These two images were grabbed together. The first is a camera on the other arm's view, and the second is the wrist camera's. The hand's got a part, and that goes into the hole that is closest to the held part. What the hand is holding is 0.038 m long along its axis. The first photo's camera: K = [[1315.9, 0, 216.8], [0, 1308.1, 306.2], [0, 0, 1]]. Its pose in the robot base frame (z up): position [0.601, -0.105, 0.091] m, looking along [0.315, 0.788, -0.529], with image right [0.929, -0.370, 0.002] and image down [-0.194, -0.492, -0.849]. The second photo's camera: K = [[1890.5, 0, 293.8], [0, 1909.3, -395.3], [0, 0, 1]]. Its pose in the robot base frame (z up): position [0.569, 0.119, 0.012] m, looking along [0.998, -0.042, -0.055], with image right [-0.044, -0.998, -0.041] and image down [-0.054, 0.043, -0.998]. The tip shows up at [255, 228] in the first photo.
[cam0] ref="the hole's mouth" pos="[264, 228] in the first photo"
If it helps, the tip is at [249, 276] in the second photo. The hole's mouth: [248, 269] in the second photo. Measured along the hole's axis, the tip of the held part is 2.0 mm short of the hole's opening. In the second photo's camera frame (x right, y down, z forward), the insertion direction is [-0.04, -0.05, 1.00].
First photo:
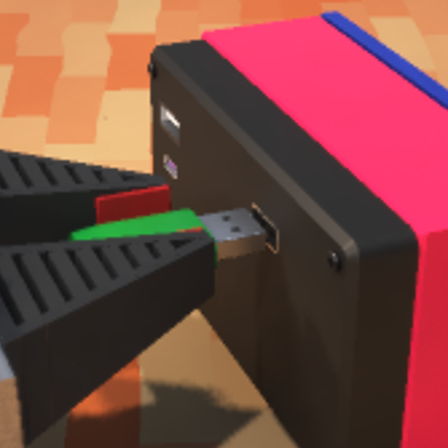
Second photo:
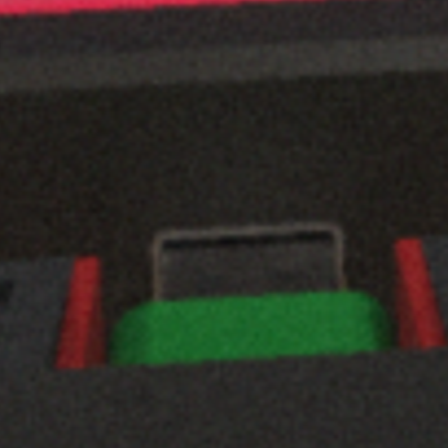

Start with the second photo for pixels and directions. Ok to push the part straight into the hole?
Yes. It's lined up and straight, so slide it straight in.
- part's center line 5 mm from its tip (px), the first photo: [234, 232]
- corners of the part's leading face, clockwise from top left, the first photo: [245, 207], [267, 232], [267, 251], [244, 225]
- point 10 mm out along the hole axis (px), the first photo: [220, 236]
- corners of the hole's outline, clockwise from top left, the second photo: [159, 239], [334, 229], [337, 299], [162, 309]
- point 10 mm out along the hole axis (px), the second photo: [251, 330]
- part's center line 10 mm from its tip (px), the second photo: [251, 339]
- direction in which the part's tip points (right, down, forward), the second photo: [-0.04, -0.05, 1.00]
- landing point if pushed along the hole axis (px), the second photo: [248, 265]
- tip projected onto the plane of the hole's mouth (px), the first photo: [264, 227]
